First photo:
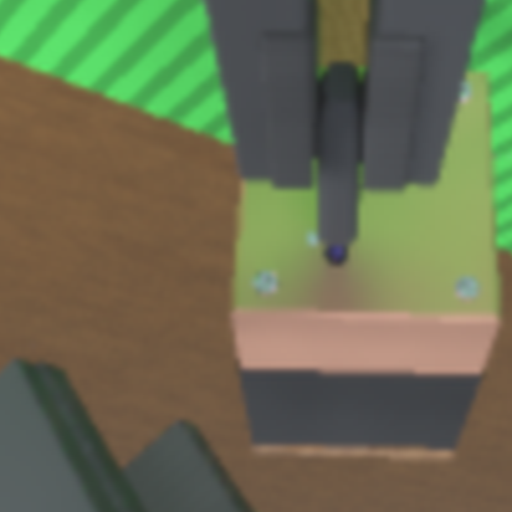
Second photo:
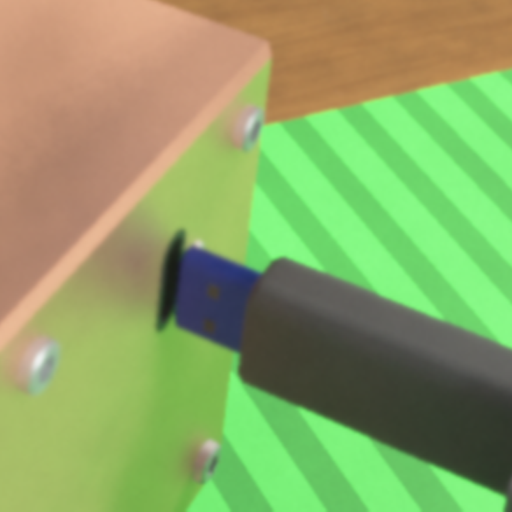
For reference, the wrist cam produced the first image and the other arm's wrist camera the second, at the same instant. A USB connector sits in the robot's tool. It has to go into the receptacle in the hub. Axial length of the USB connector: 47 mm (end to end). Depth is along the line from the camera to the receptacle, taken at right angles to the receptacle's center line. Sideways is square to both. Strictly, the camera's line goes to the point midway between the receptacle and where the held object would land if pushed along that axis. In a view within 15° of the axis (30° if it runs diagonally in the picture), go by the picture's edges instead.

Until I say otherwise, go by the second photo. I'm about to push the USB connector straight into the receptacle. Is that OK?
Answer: Yes. It's lined up and straight, so push it straight in.
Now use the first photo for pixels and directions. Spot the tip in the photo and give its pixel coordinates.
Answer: [336, 236]
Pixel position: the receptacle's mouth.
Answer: [336, 239]
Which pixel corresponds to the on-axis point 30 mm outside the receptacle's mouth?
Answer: [339, 149]
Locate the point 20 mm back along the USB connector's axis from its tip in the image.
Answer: [338, 178]
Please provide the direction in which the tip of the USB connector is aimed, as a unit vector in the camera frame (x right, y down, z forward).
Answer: [0.01, 0.47, 0.88]
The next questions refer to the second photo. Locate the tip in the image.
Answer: [182, 285]
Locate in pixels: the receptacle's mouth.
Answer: [170, 280]
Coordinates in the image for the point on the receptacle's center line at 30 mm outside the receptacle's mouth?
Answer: [510, 422]
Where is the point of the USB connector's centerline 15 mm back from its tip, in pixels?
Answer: [347, 354]
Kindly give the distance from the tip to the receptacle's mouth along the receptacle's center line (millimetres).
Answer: 1
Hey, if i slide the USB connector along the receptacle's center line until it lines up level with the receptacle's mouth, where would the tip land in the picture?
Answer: [170, 280]
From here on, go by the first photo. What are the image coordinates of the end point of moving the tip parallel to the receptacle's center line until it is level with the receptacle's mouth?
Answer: [336, 240]
